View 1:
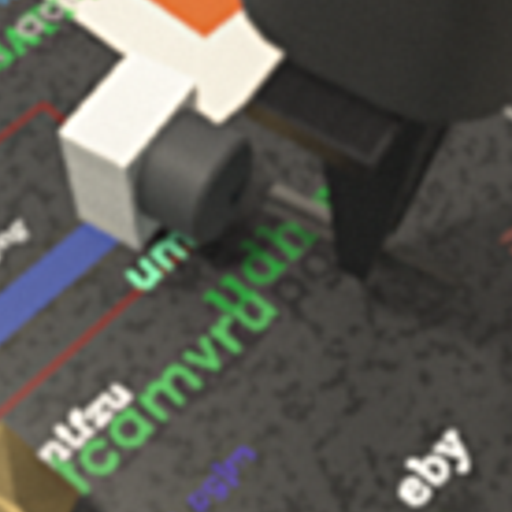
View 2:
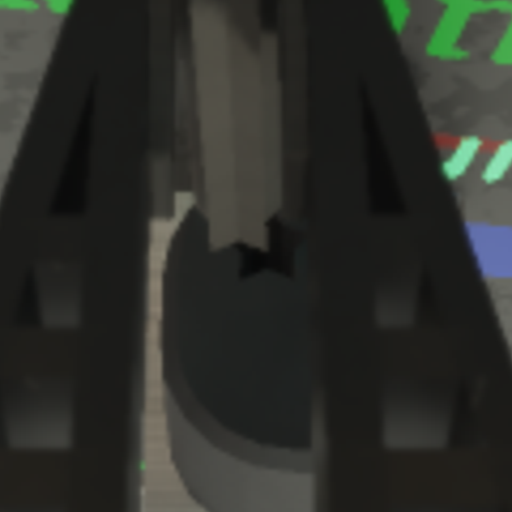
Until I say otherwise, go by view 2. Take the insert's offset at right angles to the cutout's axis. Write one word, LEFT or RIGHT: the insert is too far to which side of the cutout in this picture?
LEFT
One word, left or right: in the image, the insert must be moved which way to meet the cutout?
right
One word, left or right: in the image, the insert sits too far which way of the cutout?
left
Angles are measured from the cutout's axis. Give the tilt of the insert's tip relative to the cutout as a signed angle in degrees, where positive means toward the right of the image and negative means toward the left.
+2°
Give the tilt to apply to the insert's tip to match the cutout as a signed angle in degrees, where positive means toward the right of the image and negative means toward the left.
-2°
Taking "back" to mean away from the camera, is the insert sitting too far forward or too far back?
too far forward
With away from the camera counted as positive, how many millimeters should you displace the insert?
2 mm
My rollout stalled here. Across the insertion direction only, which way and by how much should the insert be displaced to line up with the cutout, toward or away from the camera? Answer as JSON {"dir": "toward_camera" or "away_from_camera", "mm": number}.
{"dir": "away_from_camera", "mm": 2}
